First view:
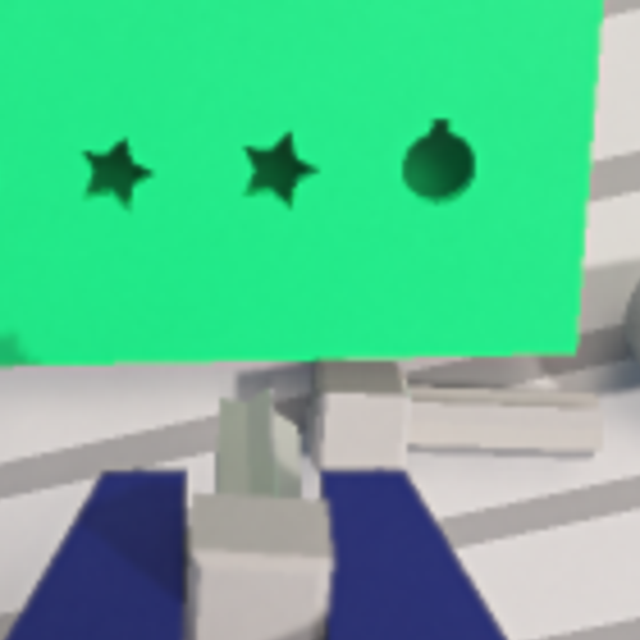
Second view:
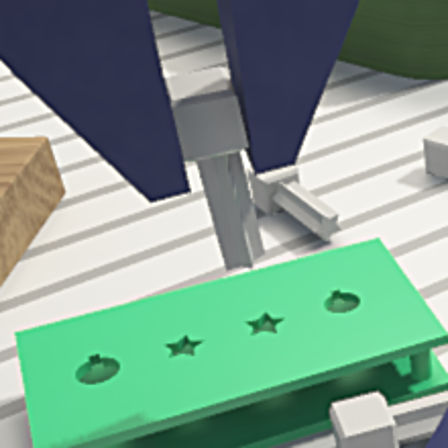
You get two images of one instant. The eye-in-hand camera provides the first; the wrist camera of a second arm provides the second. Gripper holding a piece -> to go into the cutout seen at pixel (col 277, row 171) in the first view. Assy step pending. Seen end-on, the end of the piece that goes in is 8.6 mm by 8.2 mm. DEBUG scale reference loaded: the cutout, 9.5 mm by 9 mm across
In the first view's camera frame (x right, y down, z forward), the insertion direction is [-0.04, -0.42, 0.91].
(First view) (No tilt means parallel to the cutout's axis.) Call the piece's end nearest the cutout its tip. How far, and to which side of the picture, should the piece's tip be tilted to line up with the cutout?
2° to the left
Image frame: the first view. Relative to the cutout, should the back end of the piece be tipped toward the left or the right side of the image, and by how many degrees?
Toward the right side, 2 degrees
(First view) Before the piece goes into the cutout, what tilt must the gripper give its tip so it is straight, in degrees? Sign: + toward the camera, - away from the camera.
-2°
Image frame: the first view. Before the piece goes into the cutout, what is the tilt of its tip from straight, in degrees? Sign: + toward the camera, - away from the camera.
+2°
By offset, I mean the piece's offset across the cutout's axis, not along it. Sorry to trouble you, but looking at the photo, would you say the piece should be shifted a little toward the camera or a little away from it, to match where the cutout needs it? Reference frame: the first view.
toward
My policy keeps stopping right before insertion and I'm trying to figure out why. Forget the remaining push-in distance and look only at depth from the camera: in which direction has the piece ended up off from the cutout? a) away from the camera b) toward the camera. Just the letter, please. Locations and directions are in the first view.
a
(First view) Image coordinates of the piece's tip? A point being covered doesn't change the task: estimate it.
[253, 423]
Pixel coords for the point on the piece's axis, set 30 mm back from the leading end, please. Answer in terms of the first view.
[255, 576]
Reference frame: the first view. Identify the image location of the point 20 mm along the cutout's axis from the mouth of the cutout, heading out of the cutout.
[287, 221]
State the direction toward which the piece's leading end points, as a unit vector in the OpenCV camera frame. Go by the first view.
[0.00, -0.45, 0.89]
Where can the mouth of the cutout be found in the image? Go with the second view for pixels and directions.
[264, 324]
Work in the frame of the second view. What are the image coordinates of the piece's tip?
[242, 259]
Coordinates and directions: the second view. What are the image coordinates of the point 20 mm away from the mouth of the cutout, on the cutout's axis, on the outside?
[247, 248]
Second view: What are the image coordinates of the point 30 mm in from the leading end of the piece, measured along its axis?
[206, 120]
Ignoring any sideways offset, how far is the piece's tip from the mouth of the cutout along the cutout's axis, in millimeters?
28.7 mm
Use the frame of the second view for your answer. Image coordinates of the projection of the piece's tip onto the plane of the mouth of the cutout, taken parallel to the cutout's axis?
[268, 374]
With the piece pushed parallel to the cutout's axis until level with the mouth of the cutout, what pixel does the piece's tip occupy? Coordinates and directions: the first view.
[244, 327]
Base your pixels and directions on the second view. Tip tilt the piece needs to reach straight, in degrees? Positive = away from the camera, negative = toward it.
-3°
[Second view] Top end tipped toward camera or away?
toward
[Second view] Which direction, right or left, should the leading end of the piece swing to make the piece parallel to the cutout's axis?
left
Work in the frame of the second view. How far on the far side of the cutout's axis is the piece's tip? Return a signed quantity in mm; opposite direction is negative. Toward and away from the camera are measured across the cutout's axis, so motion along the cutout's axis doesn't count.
-19.1
